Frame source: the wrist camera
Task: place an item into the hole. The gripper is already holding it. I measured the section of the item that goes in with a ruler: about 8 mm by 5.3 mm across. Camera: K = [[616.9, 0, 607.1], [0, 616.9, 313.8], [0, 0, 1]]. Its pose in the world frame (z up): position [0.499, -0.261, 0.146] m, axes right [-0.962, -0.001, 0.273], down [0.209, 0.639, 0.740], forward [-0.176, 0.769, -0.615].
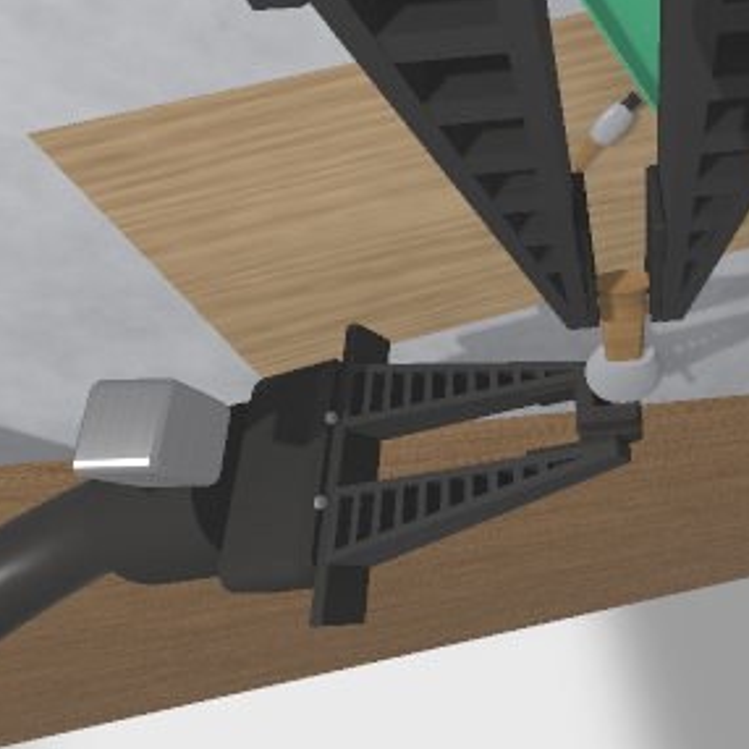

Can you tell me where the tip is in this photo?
(625,399)
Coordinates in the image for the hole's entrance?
(606,396)
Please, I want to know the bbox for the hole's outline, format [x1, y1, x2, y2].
[591, 385, 620, 406]
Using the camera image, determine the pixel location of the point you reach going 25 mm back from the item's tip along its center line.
(624,372)
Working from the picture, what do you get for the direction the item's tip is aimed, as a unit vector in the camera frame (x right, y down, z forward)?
[0.03, 0.43, 0.90]
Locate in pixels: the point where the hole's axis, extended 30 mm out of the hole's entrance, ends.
(599,362)
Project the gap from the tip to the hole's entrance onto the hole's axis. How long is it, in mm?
Unclear at this size: probably 0 to 15 mm. A closer look would settle it.
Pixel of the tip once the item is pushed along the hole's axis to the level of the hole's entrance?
(625,402)
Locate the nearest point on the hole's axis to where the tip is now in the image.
(605,392)
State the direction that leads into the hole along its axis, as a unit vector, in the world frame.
[-0.12, 0.97, -0.21]
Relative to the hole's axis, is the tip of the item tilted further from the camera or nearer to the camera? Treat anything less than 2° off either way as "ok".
ok
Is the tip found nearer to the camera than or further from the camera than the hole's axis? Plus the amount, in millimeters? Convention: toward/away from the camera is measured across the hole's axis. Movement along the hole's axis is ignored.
3.4 mm nearer
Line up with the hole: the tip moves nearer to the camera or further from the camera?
Further
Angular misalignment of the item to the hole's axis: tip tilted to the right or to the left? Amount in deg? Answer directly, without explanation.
1° left
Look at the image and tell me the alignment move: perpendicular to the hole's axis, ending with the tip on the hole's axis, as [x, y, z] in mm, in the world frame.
[5.5, -0.2, -4.2]
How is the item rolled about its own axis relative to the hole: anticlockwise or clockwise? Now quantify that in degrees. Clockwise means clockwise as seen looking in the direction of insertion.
0°
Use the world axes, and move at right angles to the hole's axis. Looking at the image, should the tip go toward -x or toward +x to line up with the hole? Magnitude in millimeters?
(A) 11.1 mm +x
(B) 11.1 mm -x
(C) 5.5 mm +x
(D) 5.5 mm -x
C
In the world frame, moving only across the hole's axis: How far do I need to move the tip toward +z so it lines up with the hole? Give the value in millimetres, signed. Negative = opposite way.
-4.2
